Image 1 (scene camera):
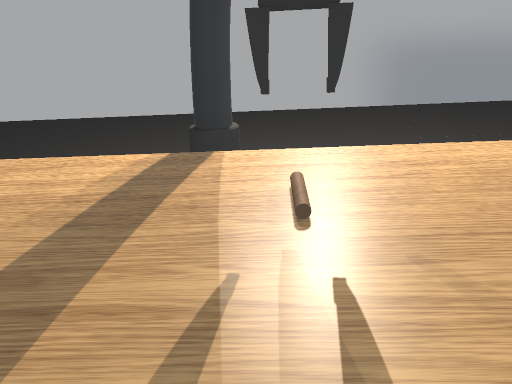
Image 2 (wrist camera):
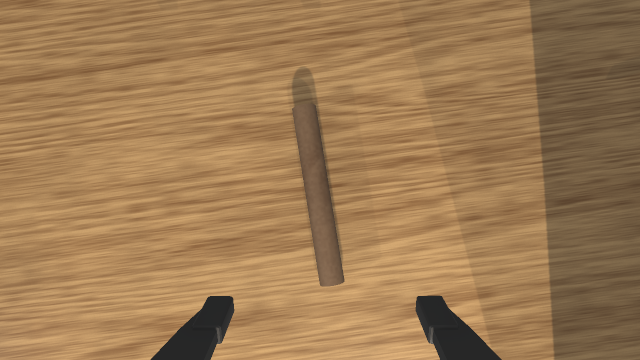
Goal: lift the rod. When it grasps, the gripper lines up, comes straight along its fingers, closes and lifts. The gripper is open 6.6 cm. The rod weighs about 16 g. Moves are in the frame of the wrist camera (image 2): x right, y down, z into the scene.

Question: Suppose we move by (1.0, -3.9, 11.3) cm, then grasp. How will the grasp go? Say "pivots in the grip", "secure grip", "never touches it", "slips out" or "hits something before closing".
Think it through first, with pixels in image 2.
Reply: Open fingertips: (289, 188) and (384, 187)
Their height above the table: 0.4 cm
Way in: clear.
The fingers overlap it by 1.4 cm from their tips.
Width at the pads: 1.6 cm
Once gripped, the pads press on it head-on.
Weight: about 16 g
Center of mass: (317, 193)
The pads can hold that.
Answer: secure grip
